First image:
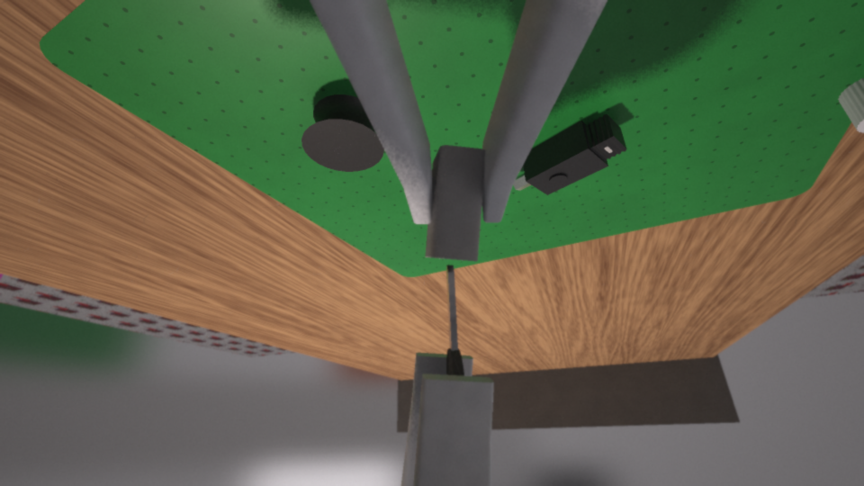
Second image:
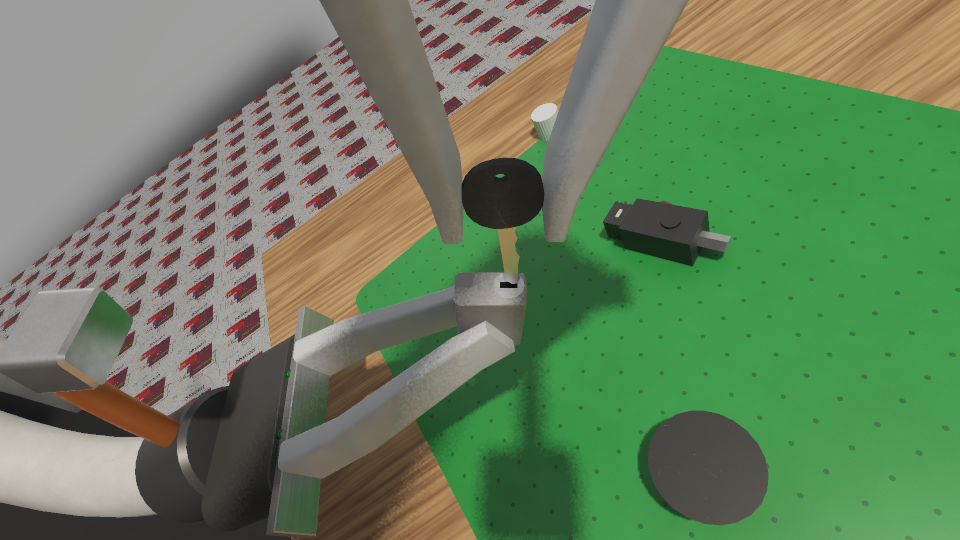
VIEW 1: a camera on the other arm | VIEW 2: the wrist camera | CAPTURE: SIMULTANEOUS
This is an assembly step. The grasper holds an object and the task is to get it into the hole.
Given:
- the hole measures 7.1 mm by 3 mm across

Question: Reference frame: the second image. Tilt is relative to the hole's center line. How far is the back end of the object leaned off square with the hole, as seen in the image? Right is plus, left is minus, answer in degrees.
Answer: -8.1°
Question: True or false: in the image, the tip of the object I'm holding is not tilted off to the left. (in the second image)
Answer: True
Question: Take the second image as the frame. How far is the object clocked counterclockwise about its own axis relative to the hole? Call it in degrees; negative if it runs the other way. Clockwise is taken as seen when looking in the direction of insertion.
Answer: 1.6
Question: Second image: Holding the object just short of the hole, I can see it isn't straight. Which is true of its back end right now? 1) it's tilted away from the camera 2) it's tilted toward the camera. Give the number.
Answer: 1
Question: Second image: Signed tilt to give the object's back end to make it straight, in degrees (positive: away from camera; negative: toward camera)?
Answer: -5.3°
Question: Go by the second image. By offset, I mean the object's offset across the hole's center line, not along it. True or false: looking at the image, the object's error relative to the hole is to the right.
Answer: True
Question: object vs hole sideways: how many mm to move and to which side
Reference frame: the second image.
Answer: 2 mm, left
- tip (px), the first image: (449, 265)
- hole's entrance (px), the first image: (450, 259)
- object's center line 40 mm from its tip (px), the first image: (454, 371)
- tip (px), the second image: (514, 281)
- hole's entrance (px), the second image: (508, 285)
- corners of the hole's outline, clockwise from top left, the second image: (500, 281), (517, 281), (517, 288), (500, 288)
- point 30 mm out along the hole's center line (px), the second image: (512, 239)
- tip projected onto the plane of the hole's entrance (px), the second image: (514, 284)
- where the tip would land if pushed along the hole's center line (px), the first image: (450, 259)
